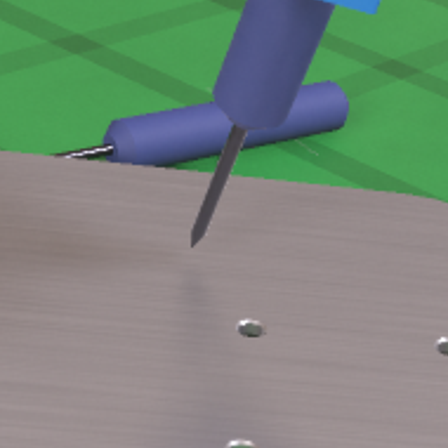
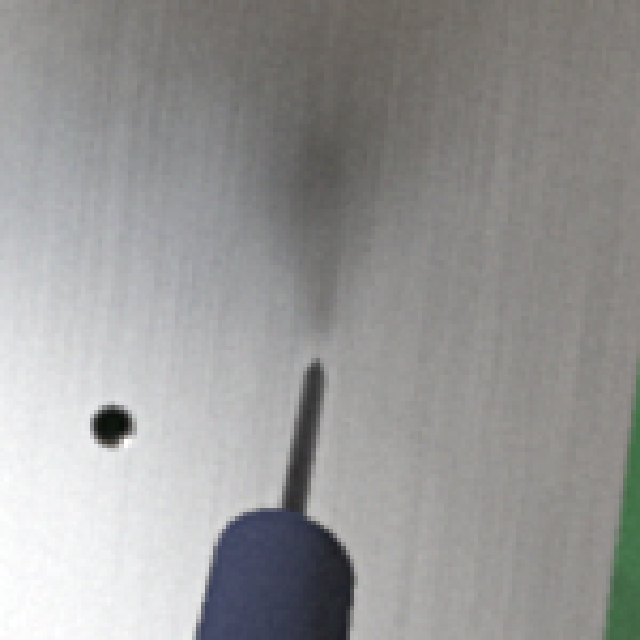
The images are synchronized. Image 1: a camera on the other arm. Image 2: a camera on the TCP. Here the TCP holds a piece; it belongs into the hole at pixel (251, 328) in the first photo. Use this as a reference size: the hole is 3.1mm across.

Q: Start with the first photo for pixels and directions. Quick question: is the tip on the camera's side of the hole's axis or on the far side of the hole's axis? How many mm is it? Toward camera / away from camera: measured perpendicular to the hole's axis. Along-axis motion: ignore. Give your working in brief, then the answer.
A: The first photo: tip at (192, 247), hole at (251, 328)
The second photo: tip at (318, 358), hole at (112, 427)
Let g be the gap along the axis, d the offset away from the first photo's camera, and s the offset to the right in the first photo
s ≈ -7.7 mm
In the first photo it looks 9.1 mm out along the axis: 0.84 g + 0.54 d + 0.02 s = 9.1
In the second photo it looks 15.7 mm across the axis (right is positive): 0.99 d - 0.16 s = 15.7
Solving: g = 1.6 mm, d = 14.6 mm
Answer: far side, 14.6 mm
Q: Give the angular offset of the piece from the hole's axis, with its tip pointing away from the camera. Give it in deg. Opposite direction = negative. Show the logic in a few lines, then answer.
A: If it were straight, the piece would be seen about 61° from end-on
It's seen about 49° from end-on
Its back end leans 61 - 49 = 12° towards the camera, so its tip points away from the camera
Answer: 12
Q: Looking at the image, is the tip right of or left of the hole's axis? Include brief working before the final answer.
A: Tip at (192, 247), hole at (251, 328)
Gap along the axis ≈ 1.6 mm
Pushed straight in, it lands at (191, 258)
Its miss has a component of 66.2 px left
Scale that way ≈ 8.58 px/mm
Offset = 66.2 / 8.58 = 7.7 mm
Answer: left
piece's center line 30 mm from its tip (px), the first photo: (271, 51)
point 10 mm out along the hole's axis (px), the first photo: (259, 251)
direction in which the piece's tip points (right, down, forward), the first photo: [-0.38, 0.67, 0.64]
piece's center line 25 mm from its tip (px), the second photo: (279, 593)
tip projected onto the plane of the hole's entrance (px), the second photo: (314, 350)
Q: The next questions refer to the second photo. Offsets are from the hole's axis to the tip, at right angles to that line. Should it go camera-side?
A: No.
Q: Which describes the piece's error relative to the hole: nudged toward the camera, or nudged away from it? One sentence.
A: It's nudged toward the camera.
